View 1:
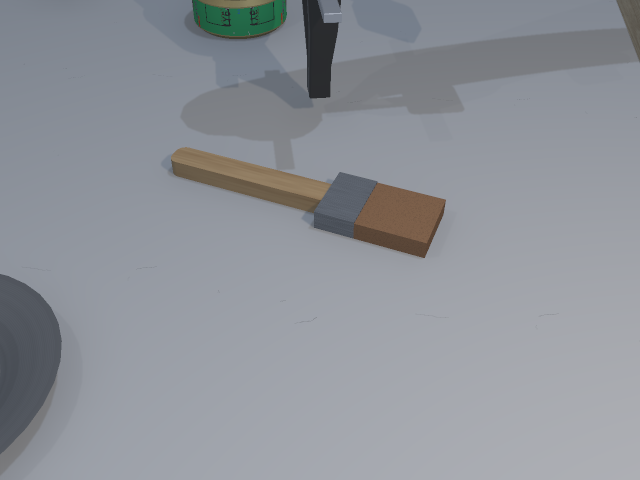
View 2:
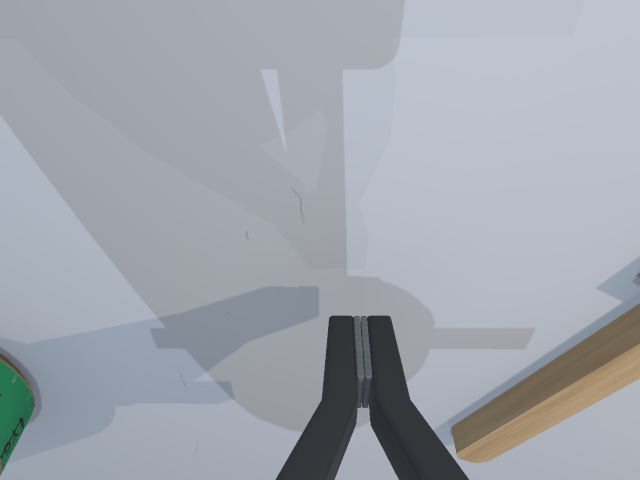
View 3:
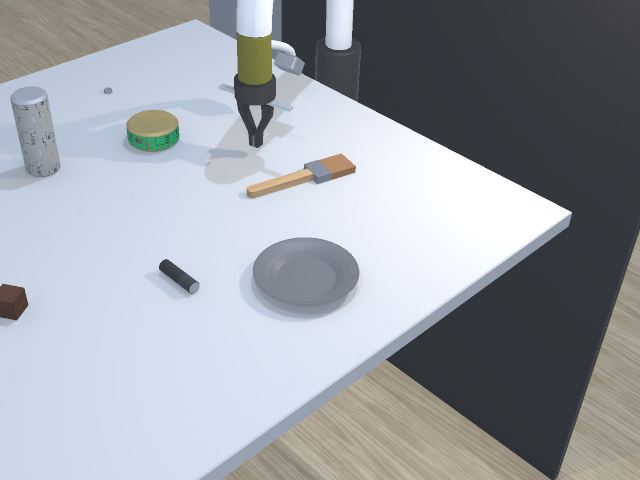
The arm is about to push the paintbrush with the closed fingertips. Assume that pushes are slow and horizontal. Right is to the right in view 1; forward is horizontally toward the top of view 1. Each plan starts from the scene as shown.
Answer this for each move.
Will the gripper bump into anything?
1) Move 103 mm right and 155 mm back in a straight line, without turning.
No.
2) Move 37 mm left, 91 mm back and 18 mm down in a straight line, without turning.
Yes.
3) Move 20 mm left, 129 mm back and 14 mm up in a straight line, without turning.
No.
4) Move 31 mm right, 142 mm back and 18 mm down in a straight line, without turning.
Yes.
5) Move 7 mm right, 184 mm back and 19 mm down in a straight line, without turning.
Yes.
